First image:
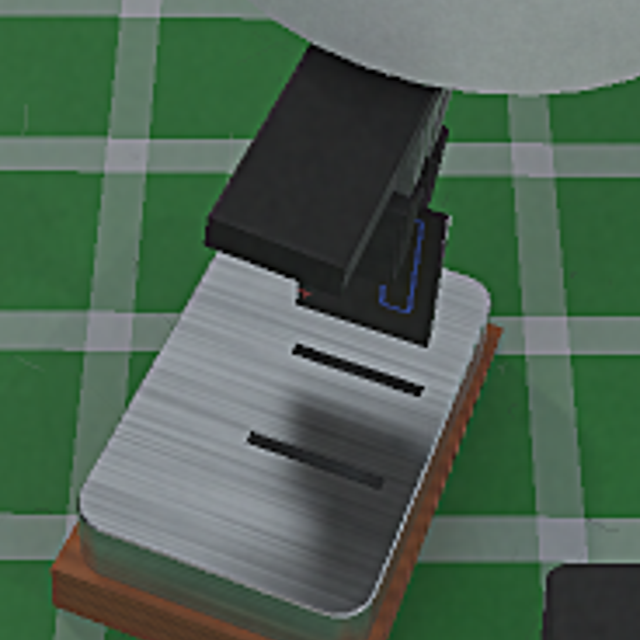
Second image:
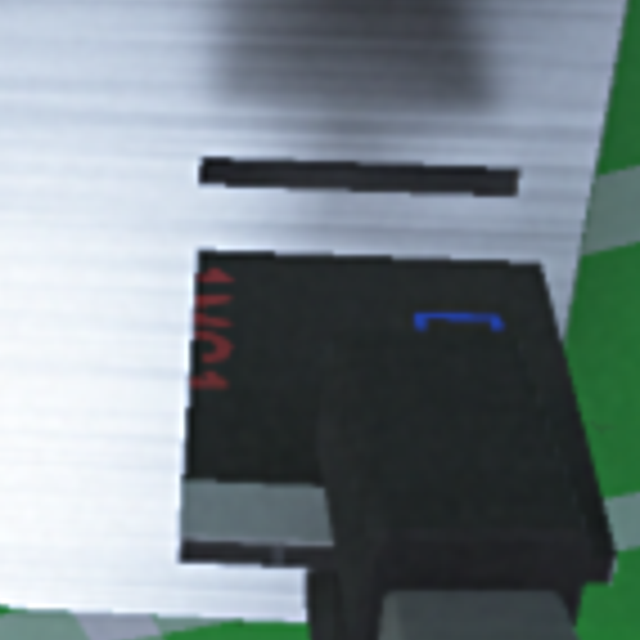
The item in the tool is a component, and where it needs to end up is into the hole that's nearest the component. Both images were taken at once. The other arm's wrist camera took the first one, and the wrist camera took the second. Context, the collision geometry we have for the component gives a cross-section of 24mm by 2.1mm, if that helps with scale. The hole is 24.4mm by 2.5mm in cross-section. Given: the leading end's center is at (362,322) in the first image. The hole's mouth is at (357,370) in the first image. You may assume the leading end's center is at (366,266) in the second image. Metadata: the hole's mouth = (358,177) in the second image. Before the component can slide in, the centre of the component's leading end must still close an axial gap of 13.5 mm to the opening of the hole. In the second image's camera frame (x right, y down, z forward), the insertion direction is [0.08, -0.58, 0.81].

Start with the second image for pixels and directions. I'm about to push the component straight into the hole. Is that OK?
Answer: Yes. It's lined up and straight, so guide it straight in.
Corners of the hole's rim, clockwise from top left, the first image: (295,343), (424,386), (419,397), (290,353)
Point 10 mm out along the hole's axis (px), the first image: (361,335)
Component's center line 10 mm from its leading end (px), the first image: (367,285)
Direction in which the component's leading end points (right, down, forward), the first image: [-0.08, 0.71, 0.70]
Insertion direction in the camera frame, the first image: [-0.08, 0.71, 0.70]
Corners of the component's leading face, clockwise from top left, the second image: (196,247), (541,260), (536,286), (195,272)
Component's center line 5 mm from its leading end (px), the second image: (370,304)
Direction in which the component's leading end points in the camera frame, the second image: [0.08, -0.58, 0.81]
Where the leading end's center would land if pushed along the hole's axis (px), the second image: (358,177)
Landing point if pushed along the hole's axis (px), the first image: (357,370)
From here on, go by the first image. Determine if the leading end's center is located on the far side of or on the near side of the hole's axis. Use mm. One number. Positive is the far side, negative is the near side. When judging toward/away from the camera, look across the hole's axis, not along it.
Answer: 0
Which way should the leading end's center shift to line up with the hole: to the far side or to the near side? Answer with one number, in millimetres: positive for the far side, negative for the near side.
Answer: 0
